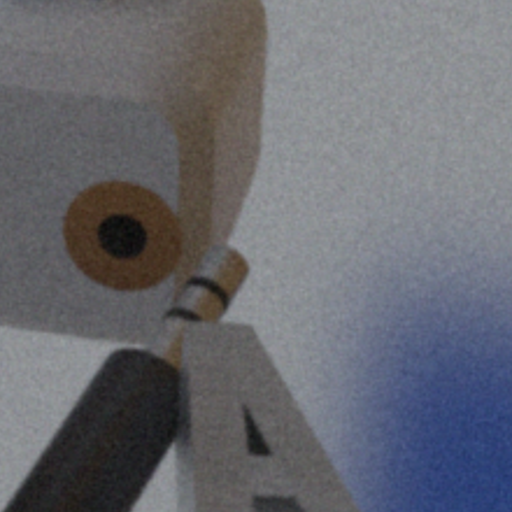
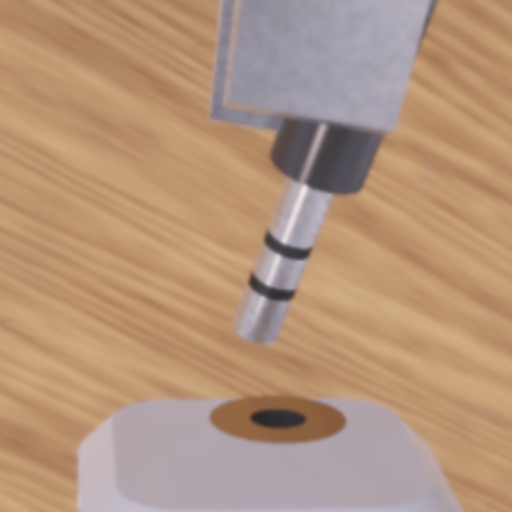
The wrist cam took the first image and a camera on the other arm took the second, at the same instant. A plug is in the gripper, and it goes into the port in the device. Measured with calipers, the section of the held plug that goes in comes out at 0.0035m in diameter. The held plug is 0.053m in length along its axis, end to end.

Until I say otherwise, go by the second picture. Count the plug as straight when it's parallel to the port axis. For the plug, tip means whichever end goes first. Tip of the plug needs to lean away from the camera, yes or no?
No

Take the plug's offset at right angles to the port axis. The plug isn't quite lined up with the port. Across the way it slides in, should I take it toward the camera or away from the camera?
toward

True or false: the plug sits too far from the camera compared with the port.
True

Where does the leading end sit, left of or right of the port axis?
Left

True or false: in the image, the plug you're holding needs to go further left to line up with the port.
False
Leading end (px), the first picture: (230, 259)
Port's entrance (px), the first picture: (122, 236)
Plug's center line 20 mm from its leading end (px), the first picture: (109, 446)
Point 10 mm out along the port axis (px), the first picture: (91, 297)
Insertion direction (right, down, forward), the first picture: [0.27, -0.39, 0.88]
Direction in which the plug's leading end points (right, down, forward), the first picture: [0.48, -0.58, 0.66]
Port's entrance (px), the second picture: (277, 419)
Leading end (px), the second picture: (252, 336)
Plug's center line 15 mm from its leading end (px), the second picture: (321, 156)
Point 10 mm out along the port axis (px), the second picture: (282, 279)
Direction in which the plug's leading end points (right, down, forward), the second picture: [-0.31, 0.77, 0.55]
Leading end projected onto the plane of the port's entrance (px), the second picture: (251, 377)
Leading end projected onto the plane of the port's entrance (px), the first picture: (237, 240)
